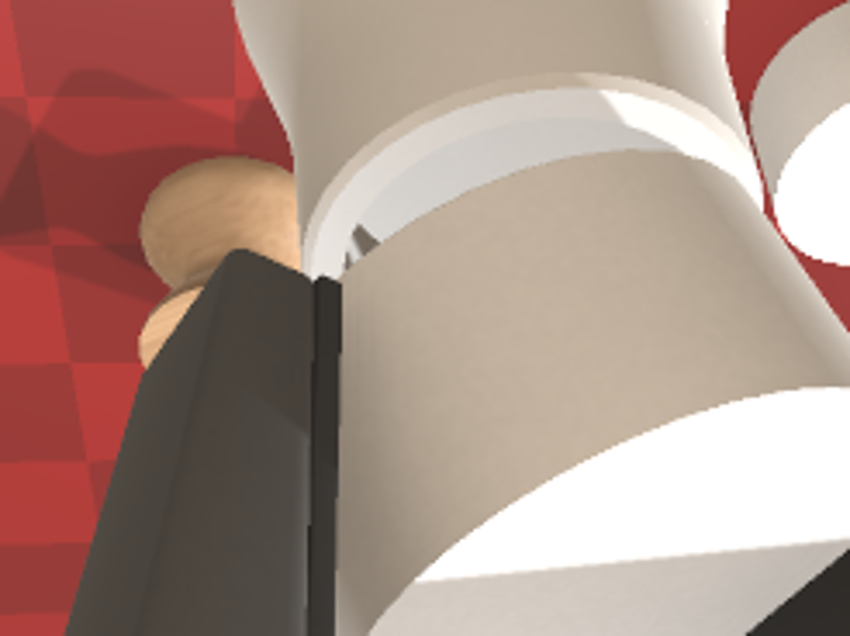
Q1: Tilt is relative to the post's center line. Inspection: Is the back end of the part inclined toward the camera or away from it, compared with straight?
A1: The back end is inclined 6° away from the camera.
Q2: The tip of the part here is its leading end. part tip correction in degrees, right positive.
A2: 17
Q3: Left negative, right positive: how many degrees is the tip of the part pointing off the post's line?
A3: -17°
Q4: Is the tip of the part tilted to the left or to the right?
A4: The tip is tilted to the left.
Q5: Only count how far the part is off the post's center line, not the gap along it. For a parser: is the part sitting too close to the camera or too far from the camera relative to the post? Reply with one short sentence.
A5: It is too close to the camera.
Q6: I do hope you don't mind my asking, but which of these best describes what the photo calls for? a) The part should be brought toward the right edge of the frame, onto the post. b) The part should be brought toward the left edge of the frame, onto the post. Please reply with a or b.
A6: a
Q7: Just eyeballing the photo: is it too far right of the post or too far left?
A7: It's too far left.
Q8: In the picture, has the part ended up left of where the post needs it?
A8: Yes
